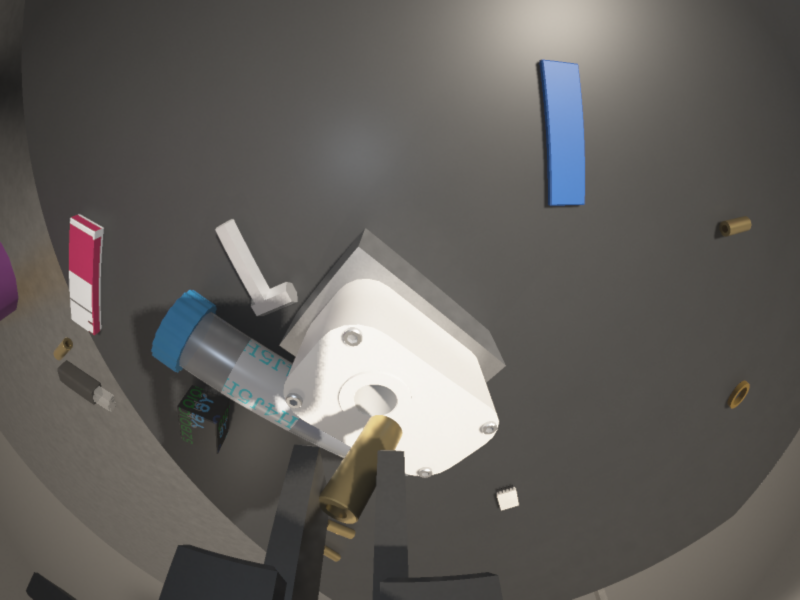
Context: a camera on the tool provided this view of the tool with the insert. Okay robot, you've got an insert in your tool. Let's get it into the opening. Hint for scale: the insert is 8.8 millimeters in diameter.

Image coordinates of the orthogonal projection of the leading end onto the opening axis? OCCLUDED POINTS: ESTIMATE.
(373, 434)
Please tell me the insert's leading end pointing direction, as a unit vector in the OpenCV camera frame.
[0.34, -0.38, 0.86]
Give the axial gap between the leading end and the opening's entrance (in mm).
12 mm
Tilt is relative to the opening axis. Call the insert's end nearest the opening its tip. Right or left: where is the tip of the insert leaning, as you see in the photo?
right
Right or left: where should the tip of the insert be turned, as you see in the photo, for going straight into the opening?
left
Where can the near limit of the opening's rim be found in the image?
(375, 385)
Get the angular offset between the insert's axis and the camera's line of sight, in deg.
51°
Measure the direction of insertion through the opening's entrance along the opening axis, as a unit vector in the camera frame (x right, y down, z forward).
[-0.02, -0.42, 0.91]
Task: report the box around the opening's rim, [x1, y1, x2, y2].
[353, 385, 396, 416]
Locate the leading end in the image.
(385, 428)
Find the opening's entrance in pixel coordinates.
(375, 401)
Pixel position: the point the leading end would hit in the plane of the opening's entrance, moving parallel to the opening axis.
(386, 395)
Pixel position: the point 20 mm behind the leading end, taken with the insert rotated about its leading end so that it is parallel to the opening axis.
(383, 499)
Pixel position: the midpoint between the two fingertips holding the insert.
(351, 476)
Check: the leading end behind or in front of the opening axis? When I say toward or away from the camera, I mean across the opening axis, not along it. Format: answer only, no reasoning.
In front
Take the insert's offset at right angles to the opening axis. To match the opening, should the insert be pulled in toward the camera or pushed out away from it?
Pushed out
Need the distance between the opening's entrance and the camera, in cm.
9.1 cm
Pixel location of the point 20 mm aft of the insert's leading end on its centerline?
(347, 492)
